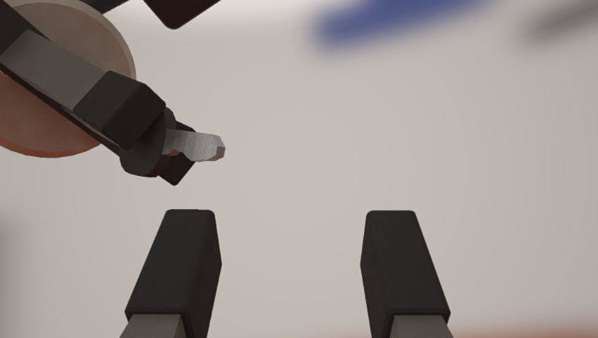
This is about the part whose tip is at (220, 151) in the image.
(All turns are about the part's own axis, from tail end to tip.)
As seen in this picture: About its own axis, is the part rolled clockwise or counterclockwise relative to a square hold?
counterclockwise
